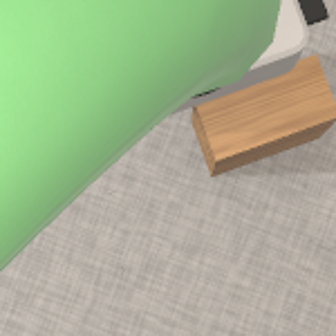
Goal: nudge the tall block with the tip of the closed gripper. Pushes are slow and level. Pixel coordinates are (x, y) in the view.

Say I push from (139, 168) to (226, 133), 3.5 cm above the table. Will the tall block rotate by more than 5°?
No
